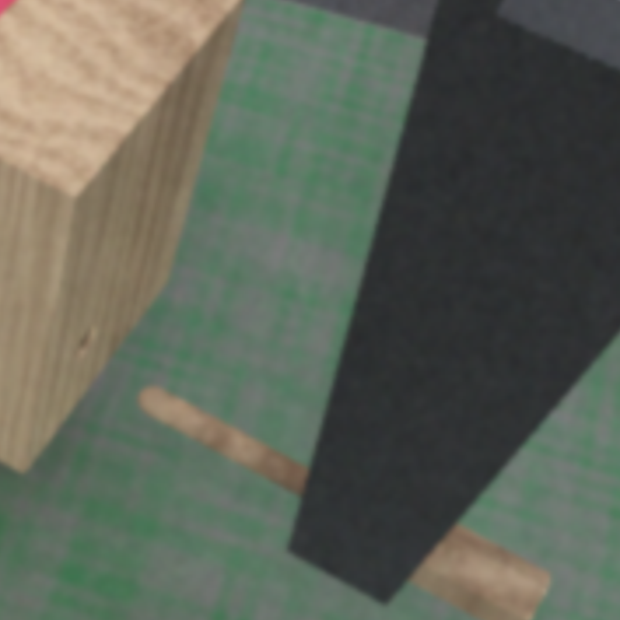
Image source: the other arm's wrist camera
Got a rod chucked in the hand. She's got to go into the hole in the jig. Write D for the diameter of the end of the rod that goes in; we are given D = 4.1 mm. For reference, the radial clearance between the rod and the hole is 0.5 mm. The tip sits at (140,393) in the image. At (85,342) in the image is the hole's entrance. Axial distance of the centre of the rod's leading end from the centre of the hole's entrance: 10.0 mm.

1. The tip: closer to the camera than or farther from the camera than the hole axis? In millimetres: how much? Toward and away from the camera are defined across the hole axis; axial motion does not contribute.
Unclear from this view: probably between 1.0 mm closer and 10.0 mm farther. A closer look or another angle would help.
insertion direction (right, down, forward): [-0.84, -0.48, 0.25]
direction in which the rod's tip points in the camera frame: [-0.84, -0.48, 0.25]
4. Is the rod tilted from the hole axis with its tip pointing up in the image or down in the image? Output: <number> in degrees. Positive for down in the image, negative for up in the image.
0
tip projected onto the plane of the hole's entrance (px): (80,361)
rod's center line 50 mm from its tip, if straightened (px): (460,567)
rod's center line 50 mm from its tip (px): (460,567)
